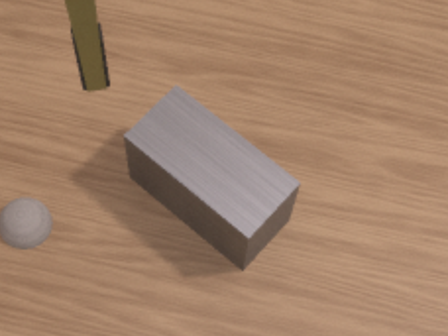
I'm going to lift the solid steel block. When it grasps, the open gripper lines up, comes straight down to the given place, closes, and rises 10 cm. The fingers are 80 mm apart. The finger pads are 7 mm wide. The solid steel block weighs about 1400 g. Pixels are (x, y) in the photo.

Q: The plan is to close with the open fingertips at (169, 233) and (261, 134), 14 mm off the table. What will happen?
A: It's held firmly, and lifts cleanly.
